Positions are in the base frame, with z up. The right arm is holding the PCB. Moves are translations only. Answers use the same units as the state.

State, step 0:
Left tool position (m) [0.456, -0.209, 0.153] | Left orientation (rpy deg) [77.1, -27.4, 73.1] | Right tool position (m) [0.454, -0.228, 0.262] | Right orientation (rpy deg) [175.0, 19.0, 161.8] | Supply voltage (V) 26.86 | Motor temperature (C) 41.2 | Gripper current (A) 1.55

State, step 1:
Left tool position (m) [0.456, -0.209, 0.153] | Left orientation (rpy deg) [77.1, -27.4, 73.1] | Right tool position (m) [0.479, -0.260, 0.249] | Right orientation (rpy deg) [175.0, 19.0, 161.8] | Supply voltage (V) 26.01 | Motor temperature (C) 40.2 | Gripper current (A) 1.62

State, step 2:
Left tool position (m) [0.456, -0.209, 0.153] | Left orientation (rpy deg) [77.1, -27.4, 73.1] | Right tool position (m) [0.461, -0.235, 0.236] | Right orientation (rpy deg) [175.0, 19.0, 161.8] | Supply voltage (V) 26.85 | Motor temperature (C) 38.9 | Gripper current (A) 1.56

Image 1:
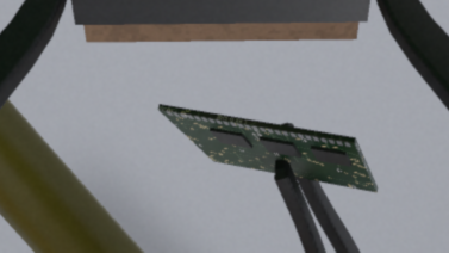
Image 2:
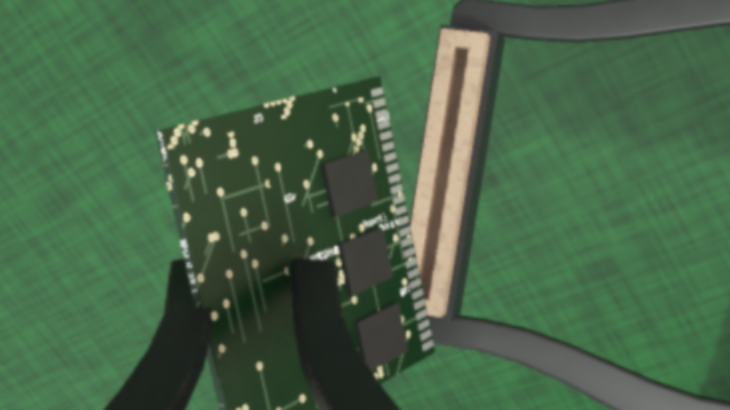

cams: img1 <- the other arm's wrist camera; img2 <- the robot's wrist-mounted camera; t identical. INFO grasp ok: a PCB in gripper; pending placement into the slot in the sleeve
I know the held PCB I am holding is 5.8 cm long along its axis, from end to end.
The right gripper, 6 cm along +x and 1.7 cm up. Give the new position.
[0.521, -0.235, 0.253]
